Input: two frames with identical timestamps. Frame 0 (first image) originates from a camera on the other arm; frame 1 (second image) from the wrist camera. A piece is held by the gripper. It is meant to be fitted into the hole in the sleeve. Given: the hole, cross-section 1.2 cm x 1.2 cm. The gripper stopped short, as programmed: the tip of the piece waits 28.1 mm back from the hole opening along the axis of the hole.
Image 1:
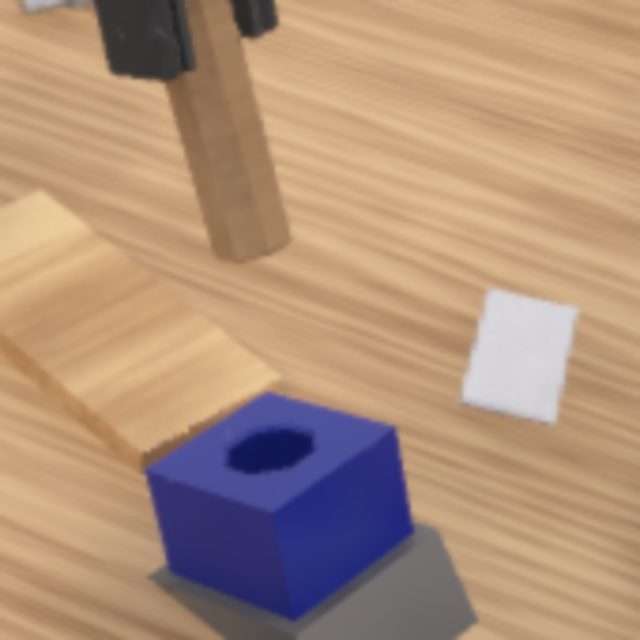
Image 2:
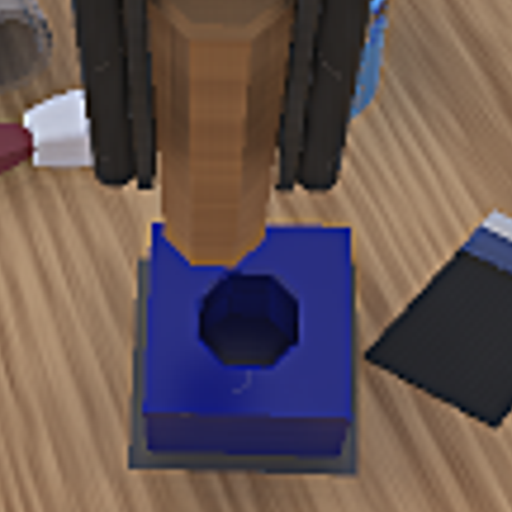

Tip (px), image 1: [254, 249]
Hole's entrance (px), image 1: [269, 448]
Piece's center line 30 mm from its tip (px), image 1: [194, 29]
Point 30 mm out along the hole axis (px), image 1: [227, 249]
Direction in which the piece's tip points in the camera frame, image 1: [0.28, 0.88, 0.38]
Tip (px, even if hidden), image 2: [214, 220]
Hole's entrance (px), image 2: [249, 317]
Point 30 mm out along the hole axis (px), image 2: [259, 215]
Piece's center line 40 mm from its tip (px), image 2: [219, 61]
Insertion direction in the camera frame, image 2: [0.02, 0.35, 0.94]
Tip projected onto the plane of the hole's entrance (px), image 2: [211, 316]
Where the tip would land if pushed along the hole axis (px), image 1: [292, 433]
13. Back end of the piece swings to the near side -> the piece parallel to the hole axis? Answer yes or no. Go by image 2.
No
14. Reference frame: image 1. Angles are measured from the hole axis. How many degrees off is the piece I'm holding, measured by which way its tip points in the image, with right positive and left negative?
4°
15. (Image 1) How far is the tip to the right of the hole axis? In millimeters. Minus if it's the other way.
3.5
